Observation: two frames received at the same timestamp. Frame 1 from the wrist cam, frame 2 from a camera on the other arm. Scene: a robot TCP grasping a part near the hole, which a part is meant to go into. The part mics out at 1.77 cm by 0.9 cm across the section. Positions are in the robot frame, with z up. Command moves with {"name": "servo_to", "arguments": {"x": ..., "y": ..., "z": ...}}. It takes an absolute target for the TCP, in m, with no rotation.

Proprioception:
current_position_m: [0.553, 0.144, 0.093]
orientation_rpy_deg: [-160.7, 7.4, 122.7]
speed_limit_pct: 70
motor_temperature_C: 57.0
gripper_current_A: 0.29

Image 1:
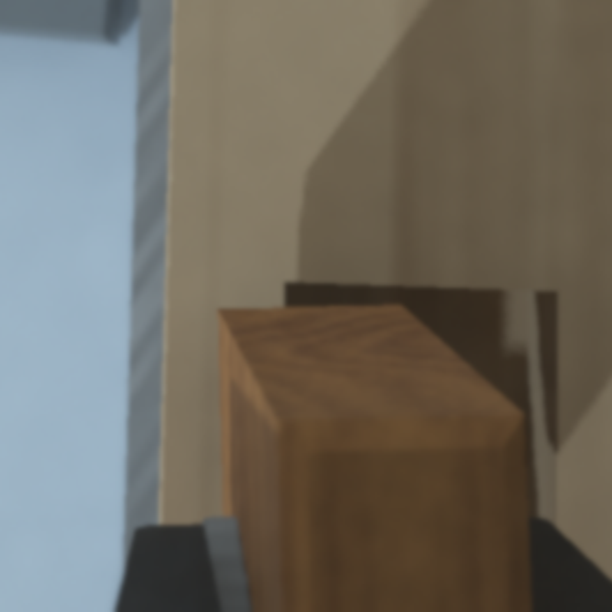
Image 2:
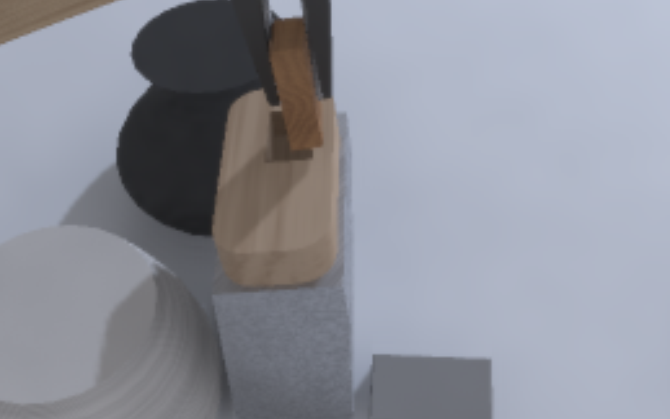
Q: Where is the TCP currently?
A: [0.553, 0.144, 0.093]
